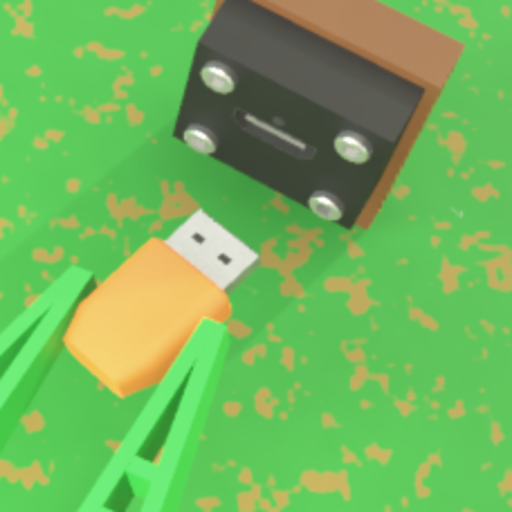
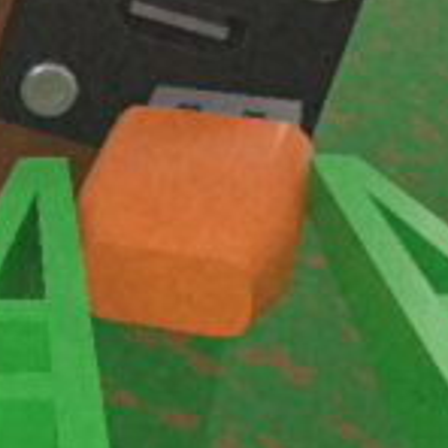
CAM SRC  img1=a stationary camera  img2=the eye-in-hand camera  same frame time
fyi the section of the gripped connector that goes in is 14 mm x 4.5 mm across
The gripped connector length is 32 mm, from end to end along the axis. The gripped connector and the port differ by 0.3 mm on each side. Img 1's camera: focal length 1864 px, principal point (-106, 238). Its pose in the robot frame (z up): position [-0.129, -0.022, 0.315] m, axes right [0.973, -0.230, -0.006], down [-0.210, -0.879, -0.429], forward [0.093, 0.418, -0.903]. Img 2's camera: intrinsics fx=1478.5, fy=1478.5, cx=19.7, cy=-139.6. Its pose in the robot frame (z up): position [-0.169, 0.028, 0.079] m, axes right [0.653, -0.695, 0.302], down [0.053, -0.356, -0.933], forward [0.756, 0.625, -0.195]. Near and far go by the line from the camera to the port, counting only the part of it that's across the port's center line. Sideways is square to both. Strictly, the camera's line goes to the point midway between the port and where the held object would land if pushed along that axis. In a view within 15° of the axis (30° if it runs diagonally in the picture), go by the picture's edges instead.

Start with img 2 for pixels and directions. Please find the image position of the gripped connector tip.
(228, 113)

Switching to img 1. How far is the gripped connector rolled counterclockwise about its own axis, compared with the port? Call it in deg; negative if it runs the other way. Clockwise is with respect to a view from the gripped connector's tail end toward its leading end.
18

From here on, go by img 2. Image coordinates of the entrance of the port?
(180, 22)

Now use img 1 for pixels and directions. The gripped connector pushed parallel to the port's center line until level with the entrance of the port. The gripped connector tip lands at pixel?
(286, 149)

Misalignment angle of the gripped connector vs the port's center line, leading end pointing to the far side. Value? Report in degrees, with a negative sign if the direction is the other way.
-11

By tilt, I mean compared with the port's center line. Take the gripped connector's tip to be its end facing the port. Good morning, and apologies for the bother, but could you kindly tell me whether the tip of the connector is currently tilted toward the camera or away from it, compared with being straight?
Toward

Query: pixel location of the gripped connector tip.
(231, 238)

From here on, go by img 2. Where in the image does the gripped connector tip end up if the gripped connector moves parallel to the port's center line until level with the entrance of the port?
(200, 45)

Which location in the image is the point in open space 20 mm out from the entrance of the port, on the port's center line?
(206, 87)

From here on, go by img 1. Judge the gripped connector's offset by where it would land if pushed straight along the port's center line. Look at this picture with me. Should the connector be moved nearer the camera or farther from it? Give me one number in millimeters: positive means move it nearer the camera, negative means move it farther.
+1.6 mm

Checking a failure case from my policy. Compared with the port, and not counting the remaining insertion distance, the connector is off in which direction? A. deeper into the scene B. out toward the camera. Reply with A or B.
A

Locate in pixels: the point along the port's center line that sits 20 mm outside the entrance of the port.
(217, 225)

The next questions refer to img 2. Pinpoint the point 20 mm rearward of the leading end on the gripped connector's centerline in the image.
(191, 213)

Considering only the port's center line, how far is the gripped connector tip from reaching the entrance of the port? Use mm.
19.9 mm

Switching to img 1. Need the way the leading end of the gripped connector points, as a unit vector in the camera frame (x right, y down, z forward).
[0.74, -0.66, 0.13]

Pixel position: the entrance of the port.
(273, 135)

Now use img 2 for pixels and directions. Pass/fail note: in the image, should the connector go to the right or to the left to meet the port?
To the left
